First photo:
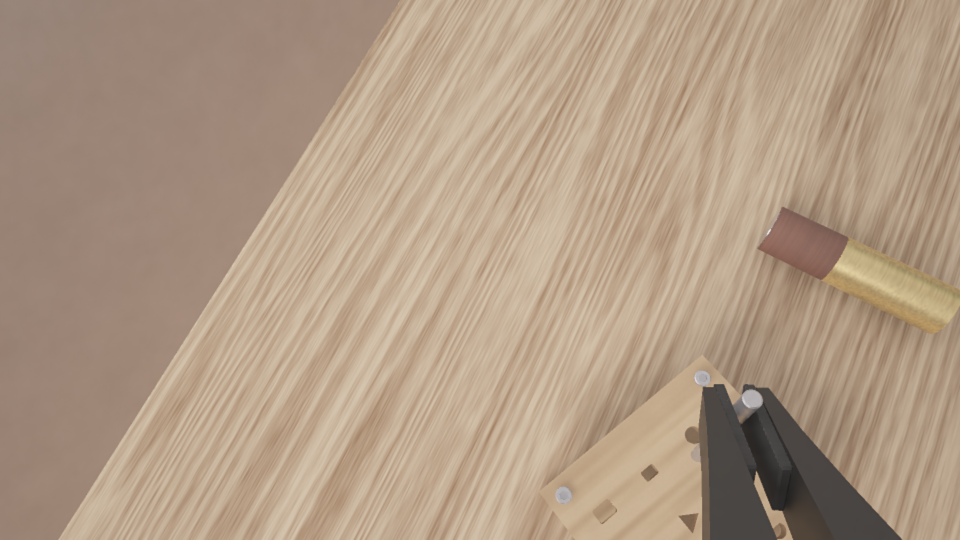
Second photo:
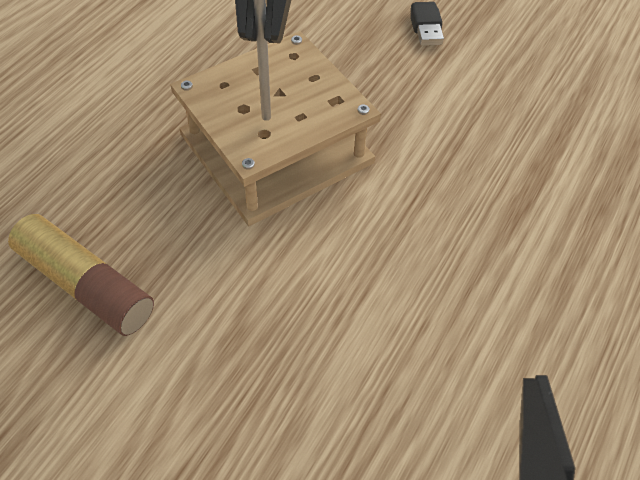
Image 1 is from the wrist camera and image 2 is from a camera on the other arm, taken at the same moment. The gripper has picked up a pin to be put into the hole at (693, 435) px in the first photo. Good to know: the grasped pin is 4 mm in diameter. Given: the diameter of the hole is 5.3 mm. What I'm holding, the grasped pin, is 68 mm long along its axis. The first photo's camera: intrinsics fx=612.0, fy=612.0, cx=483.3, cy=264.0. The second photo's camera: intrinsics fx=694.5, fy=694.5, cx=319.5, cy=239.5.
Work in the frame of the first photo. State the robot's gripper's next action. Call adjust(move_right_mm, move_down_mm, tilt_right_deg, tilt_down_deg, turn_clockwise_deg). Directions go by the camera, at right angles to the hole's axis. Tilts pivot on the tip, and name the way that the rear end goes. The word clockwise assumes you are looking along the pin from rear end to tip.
adjust(0.3, -6.2, 1, 8, 0)
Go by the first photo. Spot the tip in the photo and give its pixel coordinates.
(697, 455)
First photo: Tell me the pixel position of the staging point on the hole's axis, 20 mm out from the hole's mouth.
(707, 430)
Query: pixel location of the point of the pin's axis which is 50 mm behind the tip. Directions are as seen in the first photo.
(733, 418)
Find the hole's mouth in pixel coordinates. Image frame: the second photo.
(264, 134)
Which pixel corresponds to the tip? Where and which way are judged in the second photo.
(266, 117)
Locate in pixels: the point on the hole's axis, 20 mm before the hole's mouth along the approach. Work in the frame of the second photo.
(262, 99)
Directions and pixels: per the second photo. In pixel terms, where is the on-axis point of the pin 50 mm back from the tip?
(261, 32)
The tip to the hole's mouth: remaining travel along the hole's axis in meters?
0.0037 m
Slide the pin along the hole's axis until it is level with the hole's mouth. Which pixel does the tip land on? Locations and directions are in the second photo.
(266, 123)
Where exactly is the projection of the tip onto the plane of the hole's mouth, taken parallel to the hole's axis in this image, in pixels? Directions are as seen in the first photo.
(694, 455)
